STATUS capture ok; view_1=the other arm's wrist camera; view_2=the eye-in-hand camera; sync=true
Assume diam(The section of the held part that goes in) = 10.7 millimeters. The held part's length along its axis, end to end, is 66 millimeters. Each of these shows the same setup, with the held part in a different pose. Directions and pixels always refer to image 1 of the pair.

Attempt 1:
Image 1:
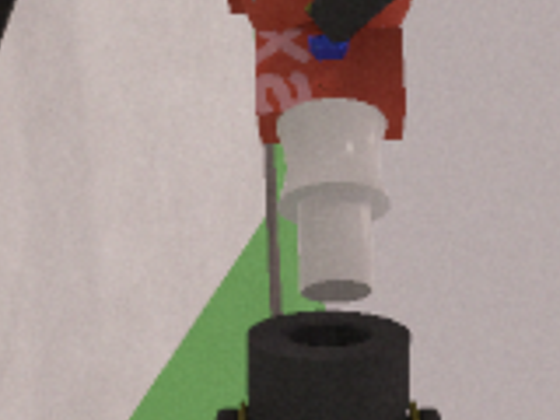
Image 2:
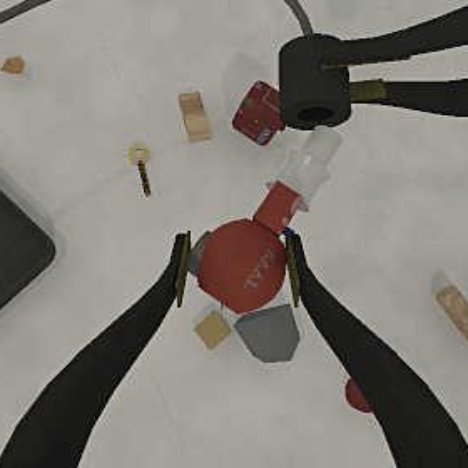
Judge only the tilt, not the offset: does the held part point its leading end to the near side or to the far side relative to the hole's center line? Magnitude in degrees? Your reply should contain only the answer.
34° to the near side

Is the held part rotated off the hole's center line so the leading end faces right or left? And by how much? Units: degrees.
2° right

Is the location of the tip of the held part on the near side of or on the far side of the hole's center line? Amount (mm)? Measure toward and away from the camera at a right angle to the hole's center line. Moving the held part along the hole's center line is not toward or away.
4.2 mm to the near side

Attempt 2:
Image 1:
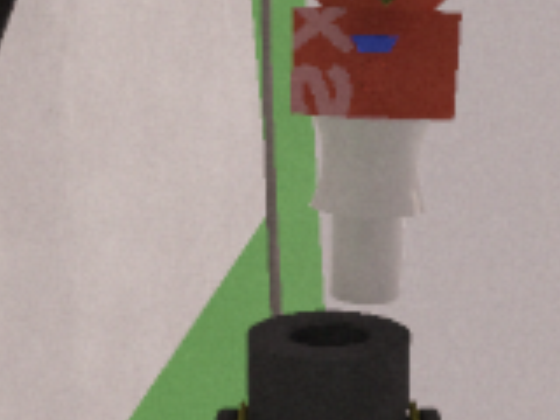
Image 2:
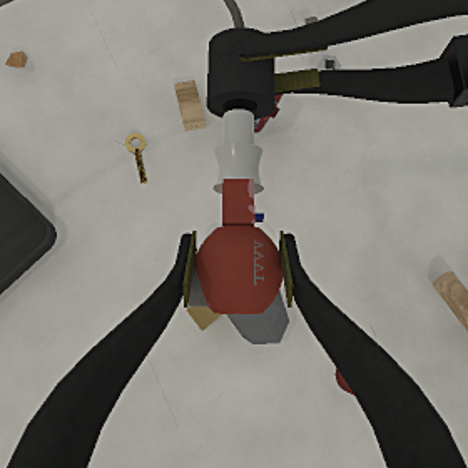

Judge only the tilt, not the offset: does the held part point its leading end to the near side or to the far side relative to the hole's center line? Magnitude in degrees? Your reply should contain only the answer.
1° to the far side

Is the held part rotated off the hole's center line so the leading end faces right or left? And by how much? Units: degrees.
2° left

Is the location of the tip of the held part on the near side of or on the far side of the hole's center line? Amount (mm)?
0.4 mm to the far side

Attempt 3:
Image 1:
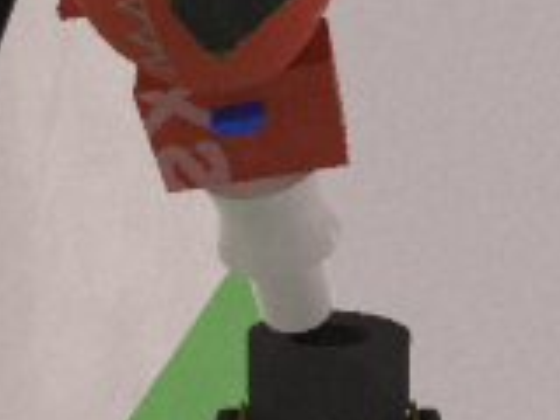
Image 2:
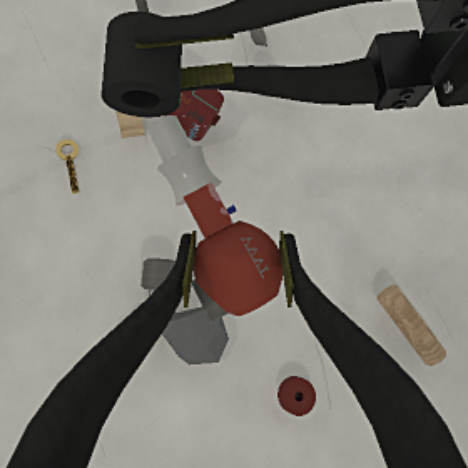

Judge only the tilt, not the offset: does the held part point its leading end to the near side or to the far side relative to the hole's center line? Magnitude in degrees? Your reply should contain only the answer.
29° to the far side

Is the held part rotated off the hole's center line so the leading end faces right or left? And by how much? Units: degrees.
10° right

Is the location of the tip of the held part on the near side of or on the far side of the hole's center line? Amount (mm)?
5.9 mm to the near side

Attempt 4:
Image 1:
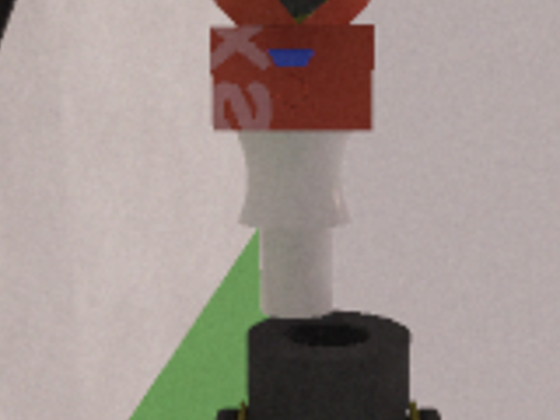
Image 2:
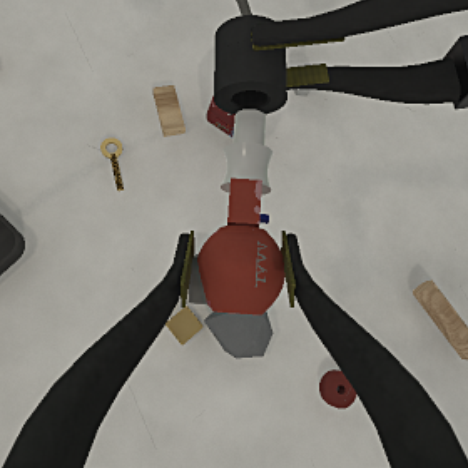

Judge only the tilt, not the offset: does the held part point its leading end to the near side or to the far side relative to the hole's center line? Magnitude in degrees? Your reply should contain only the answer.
4° to the near side

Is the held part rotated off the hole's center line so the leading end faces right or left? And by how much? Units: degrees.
0°

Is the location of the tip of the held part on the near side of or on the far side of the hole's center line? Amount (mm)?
0.1 mm to the near side

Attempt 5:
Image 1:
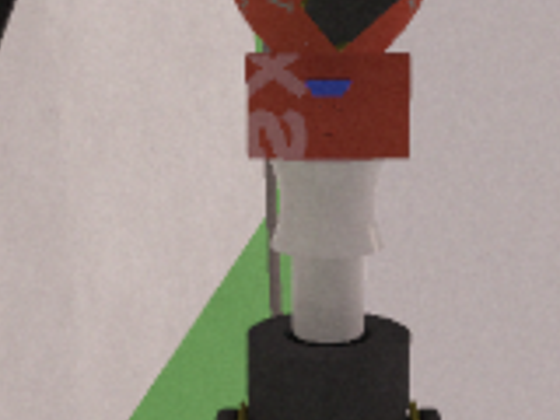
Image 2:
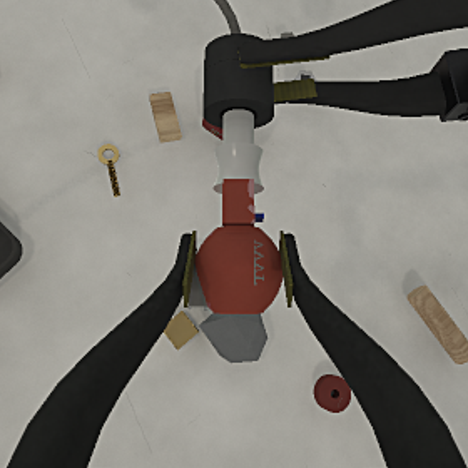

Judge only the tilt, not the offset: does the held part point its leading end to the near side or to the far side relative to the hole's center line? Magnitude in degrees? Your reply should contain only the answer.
0°

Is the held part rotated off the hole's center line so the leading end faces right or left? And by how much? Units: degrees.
0°

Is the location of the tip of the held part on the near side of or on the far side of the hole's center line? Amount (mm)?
0.0 mm

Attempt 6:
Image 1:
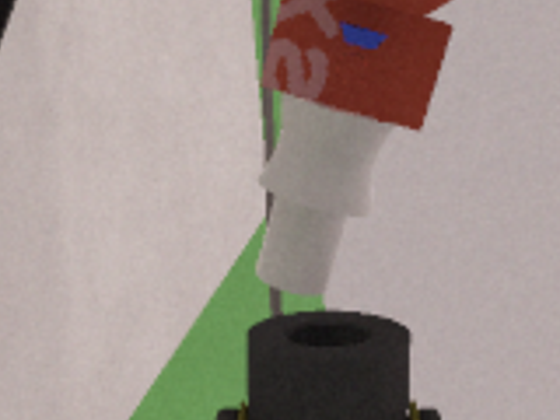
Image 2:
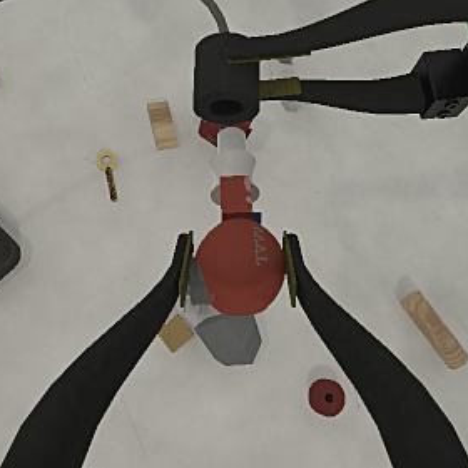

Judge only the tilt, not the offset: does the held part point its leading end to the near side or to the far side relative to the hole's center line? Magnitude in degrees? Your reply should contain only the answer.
4° to the far side

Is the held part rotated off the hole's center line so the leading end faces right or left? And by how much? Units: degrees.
16° left

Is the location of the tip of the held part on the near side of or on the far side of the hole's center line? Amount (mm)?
1.6 mm to the near side
